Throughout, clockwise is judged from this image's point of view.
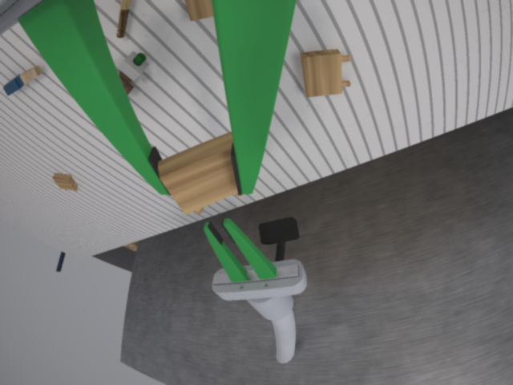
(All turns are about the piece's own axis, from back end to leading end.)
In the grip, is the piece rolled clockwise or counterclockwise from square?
Counterclockwise
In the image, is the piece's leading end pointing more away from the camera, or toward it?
Away
